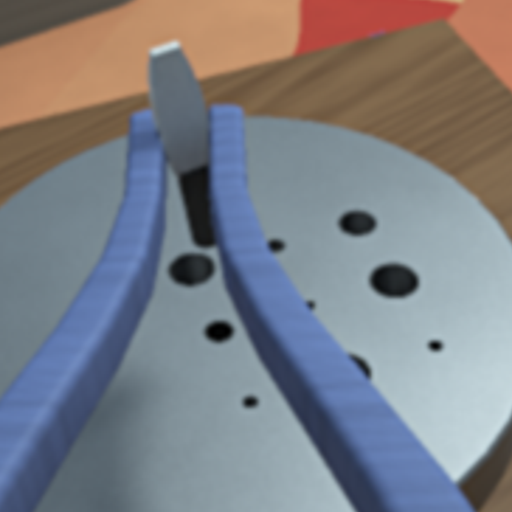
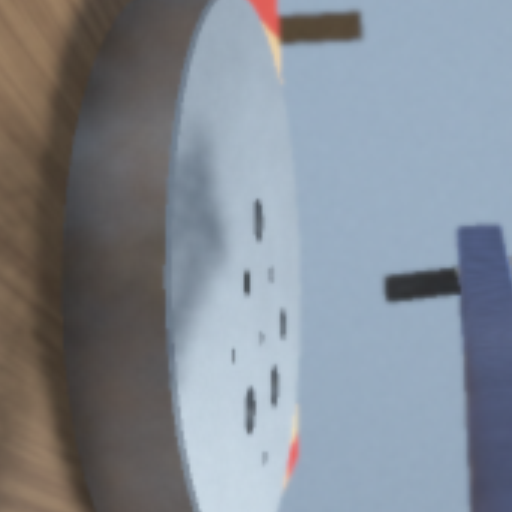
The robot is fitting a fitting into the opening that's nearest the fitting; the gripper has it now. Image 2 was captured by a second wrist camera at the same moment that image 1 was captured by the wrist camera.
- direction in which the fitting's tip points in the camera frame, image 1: [0.17, 0.75, 0.64]
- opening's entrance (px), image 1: [219, 331]
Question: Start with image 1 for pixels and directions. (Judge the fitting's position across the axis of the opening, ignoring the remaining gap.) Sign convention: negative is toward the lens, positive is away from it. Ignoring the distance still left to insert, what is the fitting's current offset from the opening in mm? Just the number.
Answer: -3.7
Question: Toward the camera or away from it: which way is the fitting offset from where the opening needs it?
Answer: Toward
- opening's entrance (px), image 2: [247, 282]
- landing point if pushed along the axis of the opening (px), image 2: [243, 294]
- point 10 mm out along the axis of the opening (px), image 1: [214, 287]
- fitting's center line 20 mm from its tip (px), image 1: [182, 126]
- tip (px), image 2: [385, 289]
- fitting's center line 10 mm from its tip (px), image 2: [445, 282]
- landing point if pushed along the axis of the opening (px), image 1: [219, 349]
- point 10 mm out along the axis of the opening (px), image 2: [305, 280]
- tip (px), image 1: [207, 238]
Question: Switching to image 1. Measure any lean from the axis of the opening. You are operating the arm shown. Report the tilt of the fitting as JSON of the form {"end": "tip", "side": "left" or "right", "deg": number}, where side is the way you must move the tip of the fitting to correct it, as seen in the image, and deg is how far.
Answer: {"end": "tip", "side": "left", "deg": 5.0}
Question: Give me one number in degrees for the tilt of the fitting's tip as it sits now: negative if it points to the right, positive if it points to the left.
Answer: -5.0°
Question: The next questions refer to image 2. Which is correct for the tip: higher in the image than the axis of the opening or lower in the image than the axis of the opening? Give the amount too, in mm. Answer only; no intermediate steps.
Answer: 2.0 mm lower
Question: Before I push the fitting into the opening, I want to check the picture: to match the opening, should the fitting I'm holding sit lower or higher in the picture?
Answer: higher
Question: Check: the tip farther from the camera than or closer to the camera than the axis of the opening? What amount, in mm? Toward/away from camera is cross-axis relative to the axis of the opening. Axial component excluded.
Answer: 3.1 mm closer
